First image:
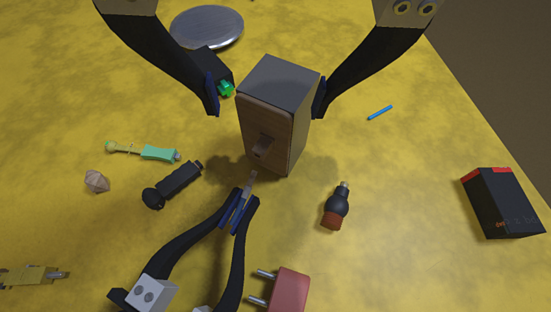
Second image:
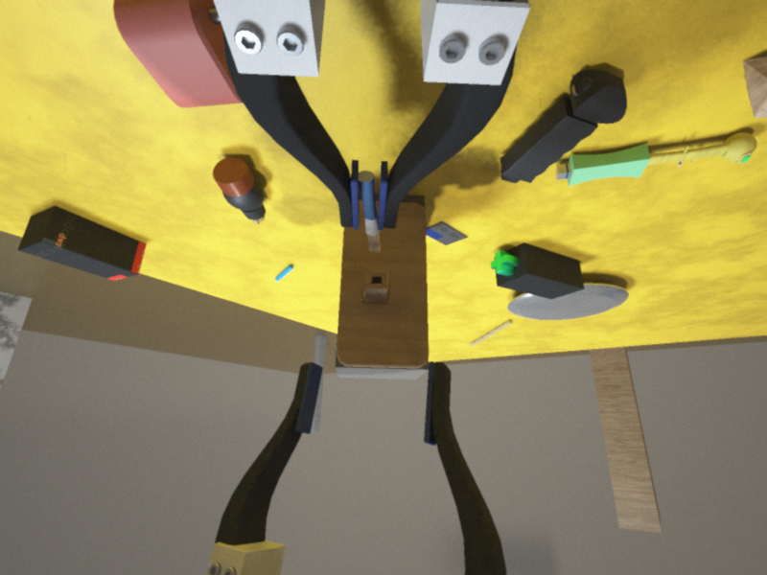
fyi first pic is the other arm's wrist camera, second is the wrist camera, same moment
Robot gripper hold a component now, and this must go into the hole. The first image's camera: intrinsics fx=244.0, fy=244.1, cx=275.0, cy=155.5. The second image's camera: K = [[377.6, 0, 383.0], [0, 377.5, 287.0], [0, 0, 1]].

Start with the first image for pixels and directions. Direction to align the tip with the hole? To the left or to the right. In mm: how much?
Left, 5.1 mm
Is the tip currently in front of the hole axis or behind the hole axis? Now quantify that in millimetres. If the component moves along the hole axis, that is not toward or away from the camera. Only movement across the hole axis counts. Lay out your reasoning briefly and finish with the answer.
The first image: tip at (254, 171), hole at (257, 155)
The second image: tip at (375, 249), hole at (377, 280)
Let g be the gap along the axis, d the offset away from the first image's camera, and s the offset to the right in the first image
s ≈ 5.1 mm
In the first image it looks 11.1 mm out along the axis: 0.92 g + 0.4 d - 0.01 s = 11.1
In the second image it looks 14.0 mm out along the axis: 0.36 g + 0.91 d + 0.2 s = 14.0
Solving: g = 7.1 mm, d = 11.4 mm
So: Behind, 11.4 mm
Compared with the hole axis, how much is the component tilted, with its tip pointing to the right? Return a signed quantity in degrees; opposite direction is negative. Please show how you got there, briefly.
Tip at (254, 171)
30 mm back along its center line: (240, 206)
If it were straight, that would be at (234, 203)
The difference has a component of 7.3 px to the right
At about 1.33 px/mm, that's 7.3 / 1.33 = 5.5 mm
Its back end leans asin(5.5 / 30) = 11° that way, so its tip points to the left
So: -11
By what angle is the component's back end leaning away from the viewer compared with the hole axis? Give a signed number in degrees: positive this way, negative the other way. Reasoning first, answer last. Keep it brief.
If it were straight, the component would be seen about 70° from end-on
It's seen about 78° from end-on
Its back end leans 78 - 70 = 8° away from the viewer, so its tip points toward the viewer
So: 8
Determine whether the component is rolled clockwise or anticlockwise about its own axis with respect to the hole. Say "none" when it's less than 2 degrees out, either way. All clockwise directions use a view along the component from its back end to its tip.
Clockwise
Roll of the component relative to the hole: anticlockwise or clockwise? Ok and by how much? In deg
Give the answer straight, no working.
Clockwise, 14 degrees
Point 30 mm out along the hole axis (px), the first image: (235, 188)
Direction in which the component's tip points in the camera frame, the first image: [0.35, -0.89, 0.30]
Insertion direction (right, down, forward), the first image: [0.48, -0.76, 0.44]
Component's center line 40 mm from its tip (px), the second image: (366, 185)
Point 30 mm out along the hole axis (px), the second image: (380, 252)
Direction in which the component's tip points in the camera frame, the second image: [0.07, 0.50, 0.86]
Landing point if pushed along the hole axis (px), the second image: (374, 255)
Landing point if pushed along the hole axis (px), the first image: (259, 164)
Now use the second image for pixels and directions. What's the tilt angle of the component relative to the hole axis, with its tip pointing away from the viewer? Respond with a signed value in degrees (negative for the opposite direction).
-10
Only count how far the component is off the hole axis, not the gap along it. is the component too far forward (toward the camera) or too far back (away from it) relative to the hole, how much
too far back, 12.4 mm
